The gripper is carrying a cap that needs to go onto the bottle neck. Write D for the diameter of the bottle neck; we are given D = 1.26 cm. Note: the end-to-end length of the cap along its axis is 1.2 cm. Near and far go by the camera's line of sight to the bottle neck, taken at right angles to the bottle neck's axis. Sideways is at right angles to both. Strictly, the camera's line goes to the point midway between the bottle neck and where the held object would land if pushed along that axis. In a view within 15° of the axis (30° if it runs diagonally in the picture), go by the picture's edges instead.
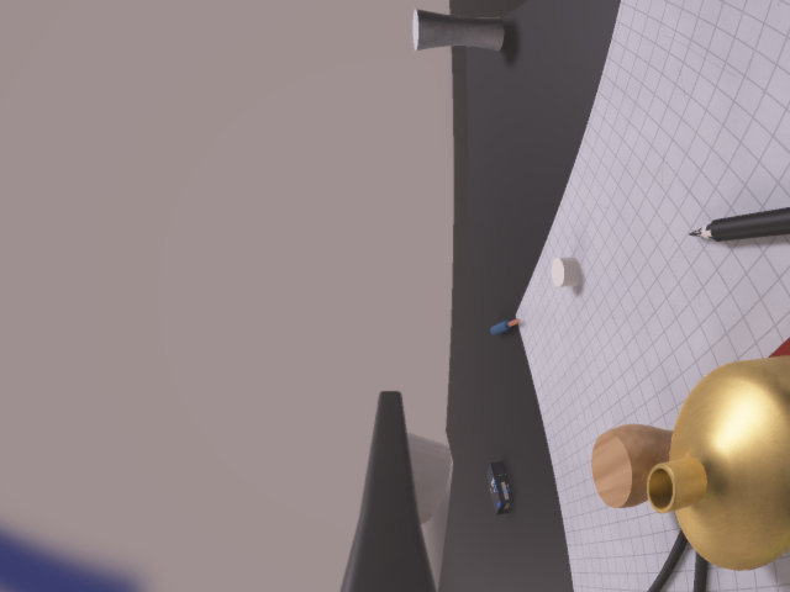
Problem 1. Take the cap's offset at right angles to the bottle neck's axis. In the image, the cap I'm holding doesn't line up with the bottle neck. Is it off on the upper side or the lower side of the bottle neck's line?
upper

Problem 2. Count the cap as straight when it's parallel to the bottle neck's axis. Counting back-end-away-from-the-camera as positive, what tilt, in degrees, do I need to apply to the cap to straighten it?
15 degrees

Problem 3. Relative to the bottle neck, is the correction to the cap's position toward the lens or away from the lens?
Toward the lens

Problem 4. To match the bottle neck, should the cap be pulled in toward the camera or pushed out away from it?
Pulled in

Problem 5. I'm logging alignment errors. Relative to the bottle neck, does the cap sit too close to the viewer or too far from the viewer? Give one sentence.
It sits too far from the viewer.

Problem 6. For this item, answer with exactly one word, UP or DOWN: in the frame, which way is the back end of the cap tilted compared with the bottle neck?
UP

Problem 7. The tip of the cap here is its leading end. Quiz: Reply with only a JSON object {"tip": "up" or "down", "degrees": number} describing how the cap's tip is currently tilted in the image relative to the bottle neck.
{"tip": "down", "degrees": 15}

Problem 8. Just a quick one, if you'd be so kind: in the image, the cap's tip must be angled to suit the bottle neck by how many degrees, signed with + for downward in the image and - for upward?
-15°
